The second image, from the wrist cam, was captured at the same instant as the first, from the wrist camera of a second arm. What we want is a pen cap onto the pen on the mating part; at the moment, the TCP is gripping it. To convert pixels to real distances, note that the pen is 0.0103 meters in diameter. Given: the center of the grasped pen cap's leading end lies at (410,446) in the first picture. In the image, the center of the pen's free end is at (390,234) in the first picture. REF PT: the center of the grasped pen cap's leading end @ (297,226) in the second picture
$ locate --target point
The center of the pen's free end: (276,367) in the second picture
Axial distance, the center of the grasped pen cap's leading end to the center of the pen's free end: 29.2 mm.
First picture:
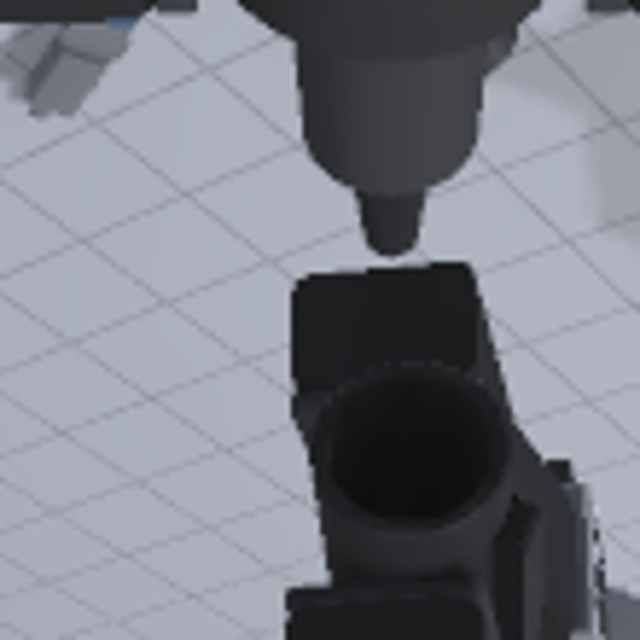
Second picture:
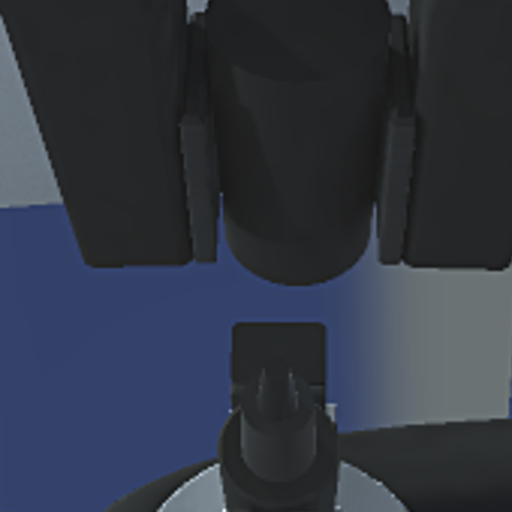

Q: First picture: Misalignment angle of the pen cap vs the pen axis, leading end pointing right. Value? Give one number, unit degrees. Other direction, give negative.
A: -3
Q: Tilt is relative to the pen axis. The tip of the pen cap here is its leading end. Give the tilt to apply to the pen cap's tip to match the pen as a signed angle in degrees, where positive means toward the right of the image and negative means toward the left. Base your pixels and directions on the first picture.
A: +3°
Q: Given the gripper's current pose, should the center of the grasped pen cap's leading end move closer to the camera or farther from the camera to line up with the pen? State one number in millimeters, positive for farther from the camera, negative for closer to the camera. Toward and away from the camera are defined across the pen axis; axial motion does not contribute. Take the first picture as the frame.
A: -2
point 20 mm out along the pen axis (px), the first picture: (390,410)
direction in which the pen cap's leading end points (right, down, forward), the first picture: [-0.05, -0.40, -0.91]
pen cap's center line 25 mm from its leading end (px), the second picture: (297,45)
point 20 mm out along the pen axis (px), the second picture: (273,284)
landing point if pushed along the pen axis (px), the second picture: (297,358)
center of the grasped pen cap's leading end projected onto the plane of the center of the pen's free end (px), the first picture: (413,199)
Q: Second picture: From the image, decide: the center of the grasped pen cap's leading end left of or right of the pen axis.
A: right
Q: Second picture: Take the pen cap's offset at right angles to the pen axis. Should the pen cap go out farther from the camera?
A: No
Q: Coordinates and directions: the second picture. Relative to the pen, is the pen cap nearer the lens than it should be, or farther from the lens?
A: Farther
